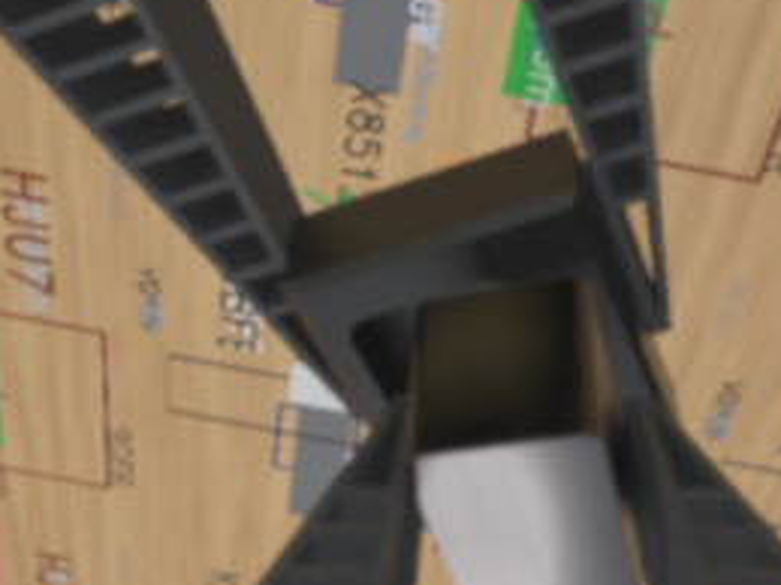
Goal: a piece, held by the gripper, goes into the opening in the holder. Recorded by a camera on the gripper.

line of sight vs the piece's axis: 50°

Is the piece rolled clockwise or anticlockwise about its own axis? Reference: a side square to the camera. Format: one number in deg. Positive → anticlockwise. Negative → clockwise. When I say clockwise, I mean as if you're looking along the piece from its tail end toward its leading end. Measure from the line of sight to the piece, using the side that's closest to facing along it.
10

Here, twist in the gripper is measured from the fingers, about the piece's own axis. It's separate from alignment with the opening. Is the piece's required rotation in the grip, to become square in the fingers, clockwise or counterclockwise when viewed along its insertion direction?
Clockwise
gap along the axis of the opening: 1.3 cm
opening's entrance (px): (474, 401)
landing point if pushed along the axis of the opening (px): (524, 314)
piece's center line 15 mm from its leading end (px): (532, 498)

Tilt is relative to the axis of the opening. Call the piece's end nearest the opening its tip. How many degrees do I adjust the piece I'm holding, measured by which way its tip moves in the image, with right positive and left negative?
-2°

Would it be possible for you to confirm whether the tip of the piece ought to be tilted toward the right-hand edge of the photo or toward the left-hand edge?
It ought to be tilted toward the left-hand edge.

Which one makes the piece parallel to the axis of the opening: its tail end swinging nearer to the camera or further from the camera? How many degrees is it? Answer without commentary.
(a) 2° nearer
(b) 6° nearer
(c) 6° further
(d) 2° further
b

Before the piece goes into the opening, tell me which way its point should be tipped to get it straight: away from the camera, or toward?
Away

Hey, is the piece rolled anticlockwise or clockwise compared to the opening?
clockwise
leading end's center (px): (529, 389)
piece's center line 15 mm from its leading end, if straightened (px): (536, 488)

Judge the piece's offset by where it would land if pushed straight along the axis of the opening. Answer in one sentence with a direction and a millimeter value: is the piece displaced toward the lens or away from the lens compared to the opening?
It is displaced 15 mm toward the lens.

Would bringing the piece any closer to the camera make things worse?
Yes
